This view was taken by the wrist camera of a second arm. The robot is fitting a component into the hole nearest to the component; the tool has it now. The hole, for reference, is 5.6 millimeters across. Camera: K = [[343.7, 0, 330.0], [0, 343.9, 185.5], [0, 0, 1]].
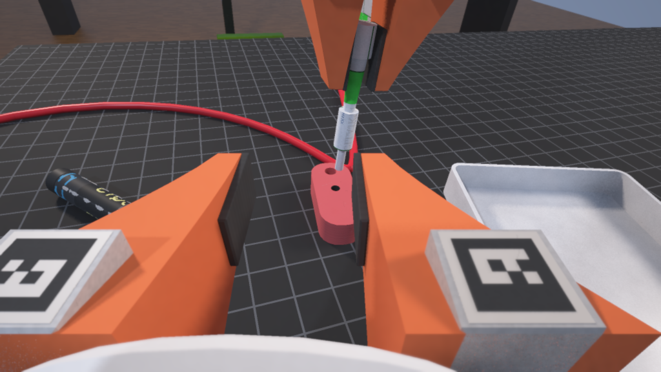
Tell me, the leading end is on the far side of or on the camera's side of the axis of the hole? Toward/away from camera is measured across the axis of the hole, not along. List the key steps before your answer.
Leading end at (338, 168), hole at (335, 188)
Gap along the axis ≈ 17.3 mm
Pushed straight in, it lands at (336, 191)
Its miss has a component of 3.1 px towards the camera
Scale that way ≈ 1.01 px/mm
Offset = 3.1 / 1.01 = 3.1 mm
Final answer: camera's side

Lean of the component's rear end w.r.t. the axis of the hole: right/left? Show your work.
Leading end at (338, 168)
50 mm back along its center line: (353, 85)
If it were straight, that would be at (346, 87)
The difference has a component of 6.4 px right
At about 2.0 px/mm, that's 6.4 / 2.0 = 3.2 mm
Its rear end leans asin(3.2 / 50) = 4° that way, so its leading end points left
Final answer: right
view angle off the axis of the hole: 51 degrees
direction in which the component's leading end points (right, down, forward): [-0.13, 0.81, 0.57]
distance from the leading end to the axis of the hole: 3.2 mm
